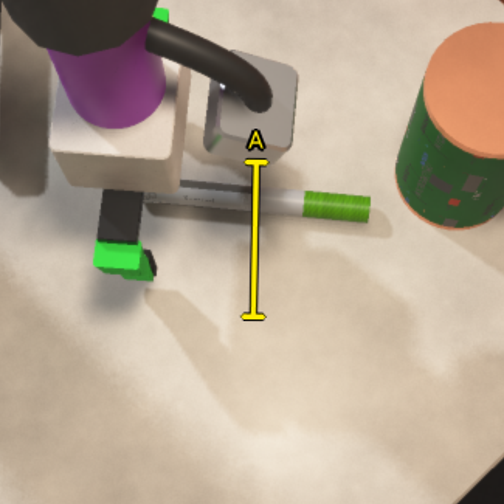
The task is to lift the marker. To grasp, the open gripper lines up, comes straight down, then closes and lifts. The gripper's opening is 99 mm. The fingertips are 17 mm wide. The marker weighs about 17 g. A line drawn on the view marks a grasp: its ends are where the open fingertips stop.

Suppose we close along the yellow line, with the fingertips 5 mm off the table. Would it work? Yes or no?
Yes
